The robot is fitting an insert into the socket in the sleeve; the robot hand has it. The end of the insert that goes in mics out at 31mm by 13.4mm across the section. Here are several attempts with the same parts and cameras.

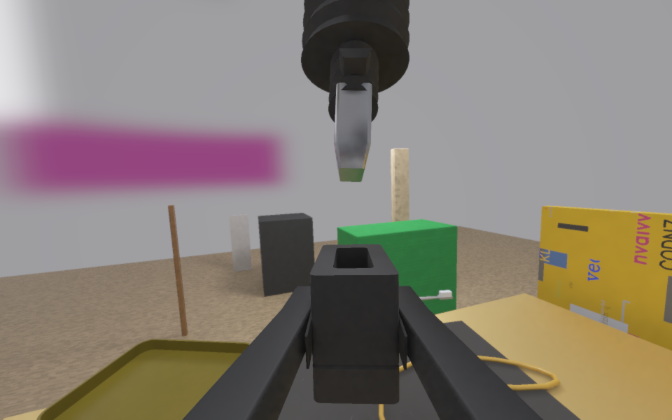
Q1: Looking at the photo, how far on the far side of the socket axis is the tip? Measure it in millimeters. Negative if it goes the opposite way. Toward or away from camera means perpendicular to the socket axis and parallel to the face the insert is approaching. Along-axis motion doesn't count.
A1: 6.5

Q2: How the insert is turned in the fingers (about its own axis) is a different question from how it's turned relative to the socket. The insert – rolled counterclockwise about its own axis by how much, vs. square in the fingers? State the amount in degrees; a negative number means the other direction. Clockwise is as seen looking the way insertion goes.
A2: -1

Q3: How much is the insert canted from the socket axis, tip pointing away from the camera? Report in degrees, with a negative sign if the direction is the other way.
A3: -10

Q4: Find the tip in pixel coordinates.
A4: [351, 175]

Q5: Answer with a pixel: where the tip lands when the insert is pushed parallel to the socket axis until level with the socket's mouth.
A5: [352, 252]

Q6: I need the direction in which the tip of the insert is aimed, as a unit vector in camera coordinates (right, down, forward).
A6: [-0.04, 0.99, -0.11]

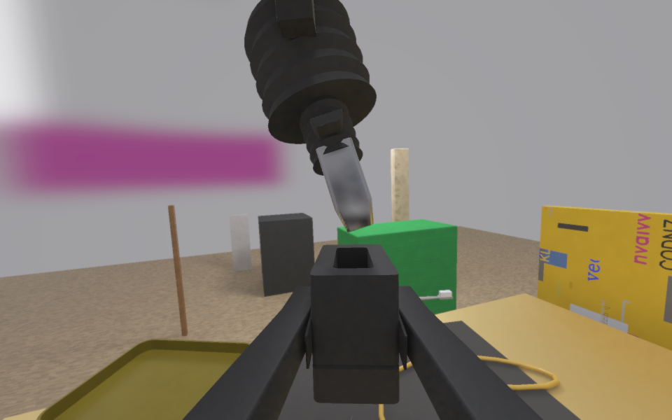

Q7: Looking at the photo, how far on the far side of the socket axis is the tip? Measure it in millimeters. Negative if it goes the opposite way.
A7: 0.4

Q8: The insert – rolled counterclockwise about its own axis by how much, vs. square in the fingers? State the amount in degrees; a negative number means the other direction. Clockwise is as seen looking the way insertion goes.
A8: 1

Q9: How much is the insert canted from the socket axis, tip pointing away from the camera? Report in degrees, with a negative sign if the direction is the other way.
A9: -9

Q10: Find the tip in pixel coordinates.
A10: [359, 228]

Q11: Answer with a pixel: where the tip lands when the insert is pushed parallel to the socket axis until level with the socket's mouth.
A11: [360, 256]

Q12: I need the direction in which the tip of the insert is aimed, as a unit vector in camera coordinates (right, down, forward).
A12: [0.30, 0.95, -0.11]

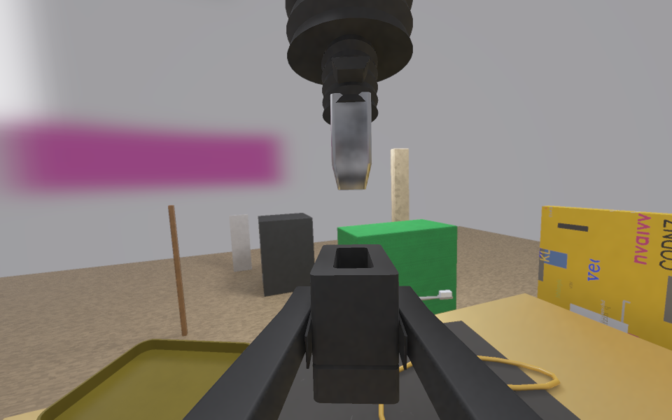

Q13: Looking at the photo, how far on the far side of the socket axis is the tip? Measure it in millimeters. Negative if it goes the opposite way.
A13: 0.0

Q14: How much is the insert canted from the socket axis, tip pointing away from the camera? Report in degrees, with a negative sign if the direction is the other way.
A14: 0

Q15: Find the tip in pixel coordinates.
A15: [351, 189]

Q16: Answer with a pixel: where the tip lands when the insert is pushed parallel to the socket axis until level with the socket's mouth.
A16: [352, 256]

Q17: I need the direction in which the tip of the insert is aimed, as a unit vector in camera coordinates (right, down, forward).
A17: [0.02, 1.00, 0.07]

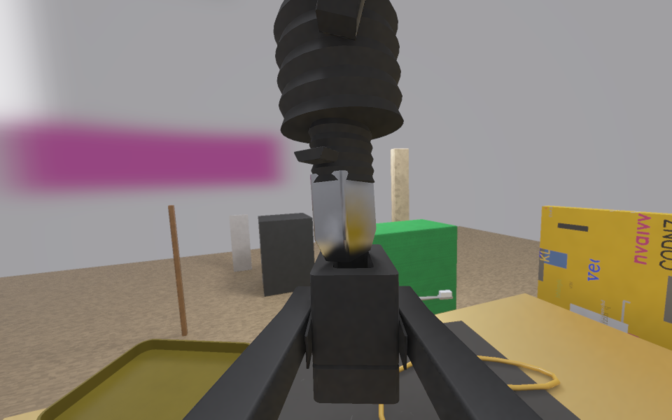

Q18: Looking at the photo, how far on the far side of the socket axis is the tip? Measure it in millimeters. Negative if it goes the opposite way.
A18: -1.8

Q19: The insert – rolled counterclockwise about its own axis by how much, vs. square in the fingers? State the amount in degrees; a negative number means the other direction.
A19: -25

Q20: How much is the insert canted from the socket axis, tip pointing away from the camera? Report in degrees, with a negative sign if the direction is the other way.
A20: -2

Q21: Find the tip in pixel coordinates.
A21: [349, 254]

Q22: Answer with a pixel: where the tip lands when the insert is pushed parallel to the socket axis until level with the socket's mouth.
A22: [349, 257]

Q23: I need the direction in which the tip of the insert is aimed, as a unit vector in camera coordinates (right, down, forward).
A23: [0.06, 1.00, 0.03]

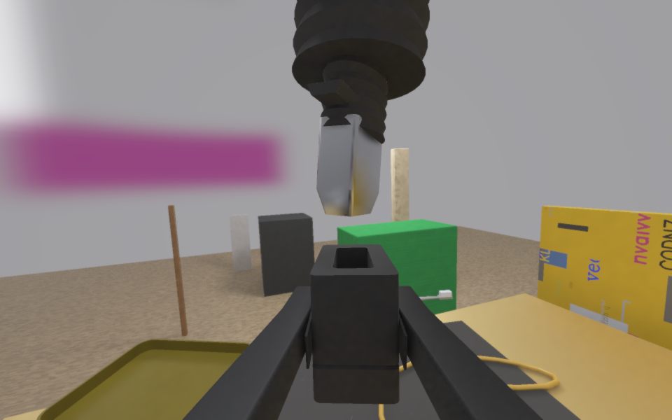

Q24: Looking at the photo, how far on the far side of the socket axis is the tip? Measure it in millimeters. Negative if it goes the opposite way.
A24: -5.9

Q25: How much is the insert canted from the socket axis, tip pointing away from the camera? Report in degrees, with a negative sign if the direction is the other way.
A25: -1

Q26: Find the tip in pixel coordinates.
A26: [349, 213]

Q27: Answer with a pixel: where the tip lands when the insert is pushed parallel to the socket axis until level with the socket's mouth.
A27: [350, 260]

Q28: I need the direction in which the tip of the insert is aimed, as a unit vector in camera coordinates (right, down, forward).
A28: [-0.05, 1.00, 0.06]

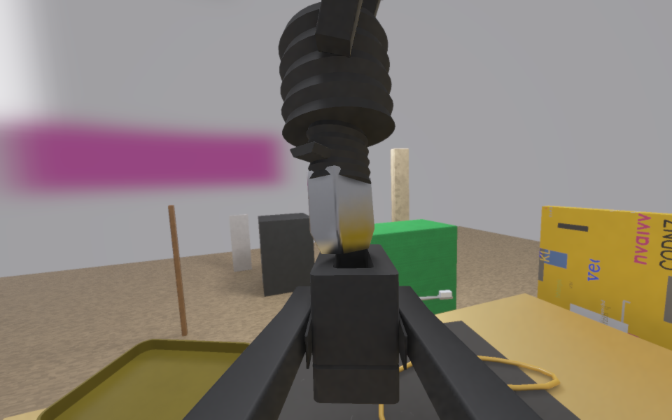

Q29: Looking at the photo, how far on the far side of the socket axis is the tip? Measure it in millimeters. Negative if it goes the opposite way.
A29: 1.0

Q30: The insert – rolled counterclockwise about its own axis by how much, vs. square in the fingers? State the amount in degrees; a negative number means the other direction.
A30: -29

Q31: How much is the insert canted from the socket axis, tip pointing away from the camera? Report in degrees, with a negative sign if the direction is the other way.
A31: -9

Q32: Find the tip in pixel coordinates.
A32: [346, 251]

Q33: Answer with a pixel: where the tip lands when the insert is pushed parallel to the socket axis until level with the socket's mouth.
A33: [346, 255]

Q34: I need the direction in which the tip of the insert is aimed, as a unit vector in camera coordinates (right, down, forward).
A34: [0.06, 0.99, -0.09]

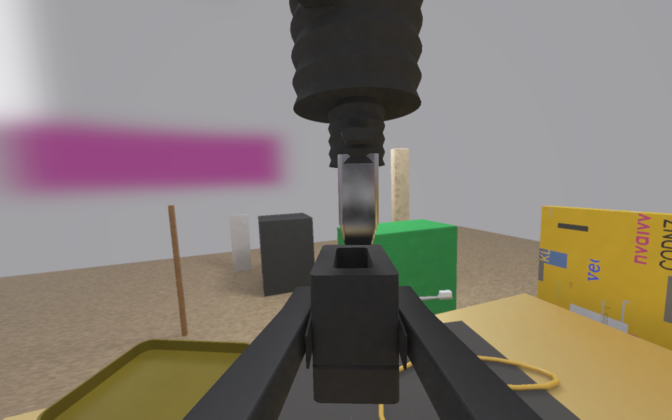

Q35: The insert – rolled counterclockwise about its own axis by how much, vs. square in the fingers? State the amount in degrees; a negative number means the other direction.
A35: 28

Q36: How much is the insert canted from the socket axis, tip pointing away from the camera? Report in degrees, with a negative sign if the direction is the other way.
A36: 3

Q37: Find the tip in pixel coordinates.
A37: [357, 237]

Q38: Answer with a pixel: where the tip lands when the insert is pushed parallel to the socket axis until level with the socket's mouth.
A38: [357, 256]

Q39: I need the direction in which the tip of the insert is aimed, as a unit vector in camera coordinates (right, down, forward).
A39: [0.02, 0.99, 0.12]

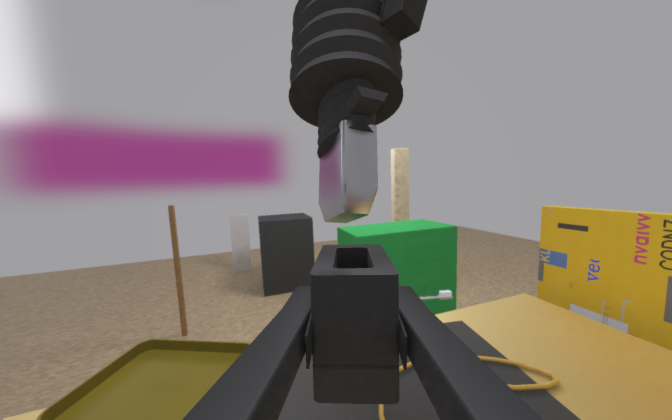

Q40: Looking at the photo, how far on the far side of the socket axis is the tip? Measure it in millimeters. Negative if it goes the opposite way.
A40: -4.7

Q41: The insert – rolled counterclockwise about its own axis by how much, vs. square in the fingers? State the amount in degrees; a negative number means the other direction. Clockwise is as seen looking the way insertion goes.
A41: -22

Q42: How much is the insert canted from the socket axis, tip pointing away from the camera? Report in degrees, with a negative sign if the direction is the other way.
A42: -15

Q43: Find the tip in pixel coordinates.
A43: [344, 218]

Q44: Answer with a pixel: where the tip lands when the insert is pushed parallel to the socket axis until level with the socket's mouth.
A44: [345, 259]

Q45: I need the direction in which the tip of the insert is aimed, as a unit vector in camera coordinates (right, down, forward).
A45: [-0.01, 0.98, -0.20]
